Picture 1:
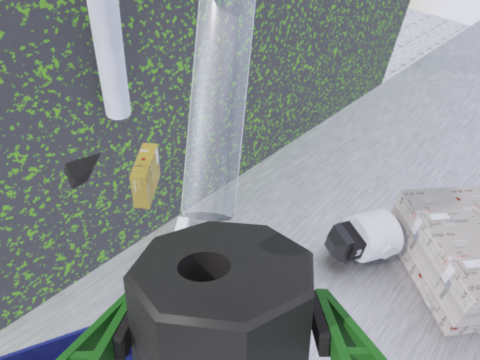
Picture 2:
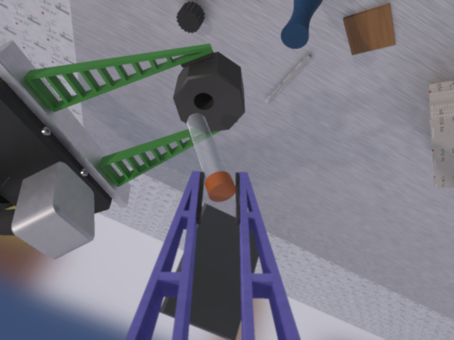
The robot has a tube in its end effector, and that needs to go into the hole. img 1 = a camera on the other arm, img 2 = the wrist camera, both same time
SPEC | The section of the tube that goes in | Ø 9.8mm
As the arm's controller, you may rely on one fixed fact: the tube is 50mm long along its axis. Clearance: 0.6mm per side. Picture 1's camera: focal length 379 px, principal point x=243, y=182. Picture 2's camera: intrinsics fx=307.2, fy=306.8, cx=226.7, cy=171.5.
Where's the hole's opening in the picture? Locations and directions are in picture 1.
x=204, y=265
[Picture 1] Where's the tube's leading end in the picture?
x=207, y=216
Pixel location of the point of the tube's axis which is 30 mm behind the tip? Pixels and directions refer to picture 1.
x=223, y=48
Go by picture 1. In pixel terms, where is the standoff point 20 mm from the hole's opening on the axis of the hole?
x=201, y=173
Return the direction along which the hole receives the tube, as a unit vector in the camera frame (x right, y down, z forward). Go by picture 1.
[-0.01, 0.94, 0.35]
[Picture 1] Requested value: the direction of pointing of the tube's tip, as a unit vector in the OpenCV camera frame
[-0.10, 0.99, 0.08]
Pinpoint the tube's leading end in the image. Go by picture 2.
x=195, y=120
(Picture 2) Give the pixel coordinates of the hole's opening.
x=203, y=101
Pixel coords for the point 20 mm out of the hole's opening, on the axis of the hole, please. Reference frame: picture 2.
x=201, y=124
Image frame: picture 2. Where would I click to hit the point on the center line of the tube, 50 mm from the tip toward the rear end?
x=222, y=192
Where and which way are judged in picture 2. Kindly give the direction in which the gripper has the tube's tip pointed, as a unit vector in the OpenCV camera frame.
[-0.28, -0.70, 0.65]
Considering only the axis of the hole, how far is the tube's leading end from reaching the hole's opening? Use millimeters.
13.2 mm
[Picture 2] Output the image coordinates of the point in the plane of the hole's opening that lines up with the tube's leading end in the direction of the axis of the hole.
x=197, y=105
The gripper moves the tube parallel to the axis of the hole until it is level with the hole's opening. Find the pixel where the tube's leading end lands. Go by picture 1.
x=209, y=277
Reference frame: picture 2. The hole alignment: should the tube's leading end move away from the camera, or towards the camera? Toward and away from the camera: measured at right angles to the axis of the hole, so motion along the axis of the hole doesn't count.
Towards
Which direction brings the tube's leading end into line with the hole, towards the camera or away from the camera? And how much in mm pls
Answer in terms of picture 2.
Towards, 3.1 mm
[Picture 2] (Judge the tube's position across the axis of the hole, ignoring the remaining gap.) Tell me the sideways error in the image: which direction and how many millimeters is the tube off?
Left, 3.0 mm
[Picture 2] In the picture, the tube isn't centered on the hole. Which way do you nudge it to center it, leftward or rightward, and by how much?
Rightward, 3.0 mm
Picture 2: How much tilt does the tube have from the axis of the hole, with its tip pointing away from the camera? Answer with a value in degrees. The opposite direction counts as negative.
+2.8
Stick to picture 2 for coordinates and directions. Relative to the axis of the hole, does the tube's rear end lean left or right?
Right
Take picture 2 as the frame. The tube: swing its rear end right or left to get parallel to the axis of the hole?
Left
